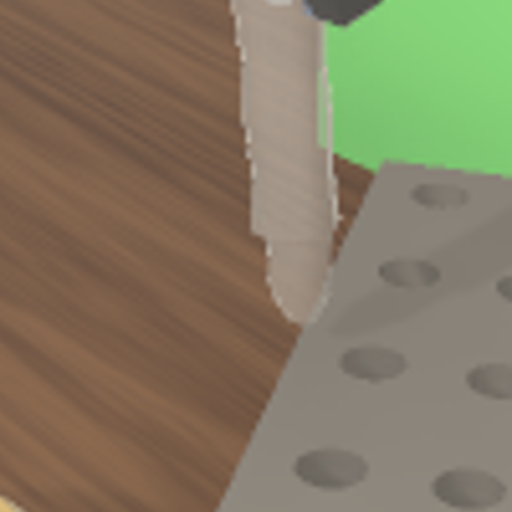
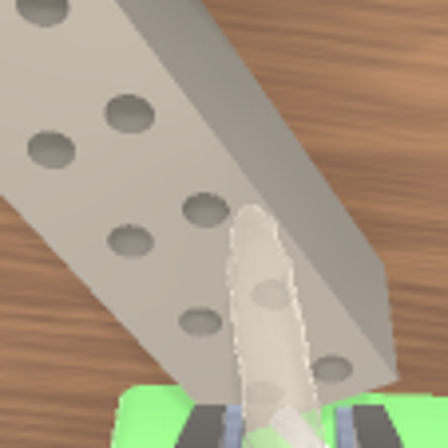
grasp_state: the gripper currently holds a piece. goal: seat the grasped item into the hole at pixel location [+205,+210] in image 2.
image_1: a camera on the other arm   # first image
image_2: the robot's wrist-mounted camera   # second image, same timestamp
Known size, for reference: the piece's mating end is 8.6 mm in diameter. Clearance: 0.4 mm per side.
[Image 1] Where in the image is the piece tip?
[304, 319]

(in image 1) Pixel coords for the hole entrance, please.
[373, 363]

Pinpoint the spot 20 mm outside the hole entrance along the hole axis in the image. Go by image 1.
[379, 234]

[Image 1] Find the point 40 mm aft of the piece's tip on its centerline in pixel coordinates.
[281, 36]

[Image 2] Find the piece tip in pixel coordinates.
[250, 211]

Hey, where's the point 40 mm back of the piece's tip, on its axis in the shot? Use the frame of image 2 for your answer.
[277, 385]

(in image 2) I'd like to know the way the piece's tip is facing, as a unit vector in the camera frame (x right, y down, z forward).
[-0.13, -0.52, 0.85]

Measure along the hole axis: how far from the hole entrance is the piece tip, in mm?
5 mm

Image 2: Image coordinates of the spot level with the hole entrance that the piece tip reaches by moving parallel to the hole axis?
[251, 194]

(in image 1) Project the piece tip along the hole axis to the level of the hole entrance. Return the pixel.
[303, 350]

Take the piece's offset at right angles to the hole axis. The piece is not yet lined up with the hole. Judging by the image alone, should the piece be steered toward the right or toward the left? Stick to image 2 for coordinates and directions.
Toward the left

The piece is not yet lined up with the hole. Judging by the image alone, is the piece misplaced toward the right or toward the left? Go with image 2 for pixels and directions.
Toward the right

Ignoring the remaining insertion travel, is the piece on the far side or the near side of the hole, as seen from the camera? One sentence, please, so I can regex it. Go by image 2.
It is on the near side.

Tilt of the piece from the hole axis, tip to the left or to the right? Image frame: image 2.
Left
